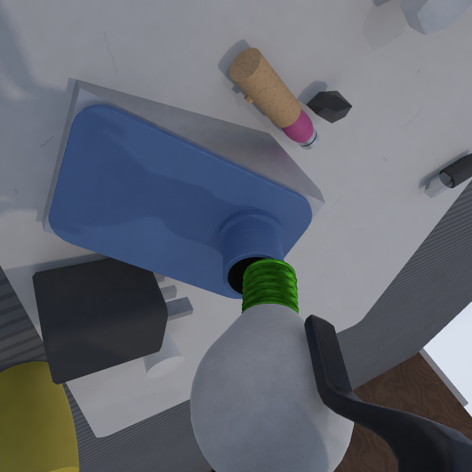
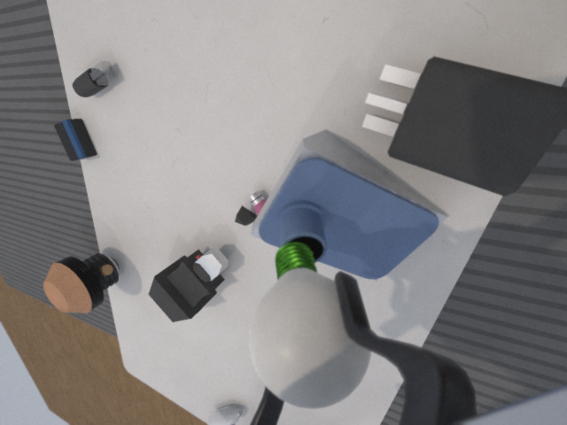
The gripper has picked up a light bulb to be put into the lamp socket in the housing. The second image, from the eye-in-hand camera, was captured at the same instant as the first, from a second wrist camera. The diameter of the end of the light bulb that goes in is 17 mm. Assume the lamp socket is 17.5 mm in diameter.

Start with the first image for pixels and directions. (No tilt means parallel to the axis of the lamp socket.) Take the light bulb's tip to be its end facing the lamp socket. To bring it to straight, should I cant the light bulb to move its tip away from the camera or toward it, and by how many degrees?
Tip away from the camera, 6°
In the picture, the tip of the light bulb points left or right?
right
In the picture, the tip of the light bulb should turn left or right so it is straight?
left
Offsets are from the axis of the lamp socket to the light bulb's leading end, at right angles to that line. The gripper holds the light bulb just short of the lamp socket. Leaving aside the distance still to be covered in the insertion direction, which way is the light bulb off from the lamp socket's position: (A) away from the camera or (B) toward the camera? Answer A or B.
B
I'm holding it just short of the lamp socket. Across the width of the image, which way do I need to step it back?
To the left.
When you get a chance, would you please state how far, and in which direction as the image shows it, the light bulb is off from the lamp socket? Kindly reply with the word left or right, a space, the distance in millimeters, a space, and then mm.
right 4.9 mm
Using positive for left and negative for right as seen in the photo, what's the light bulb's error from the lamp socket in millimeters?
-4.9 mm
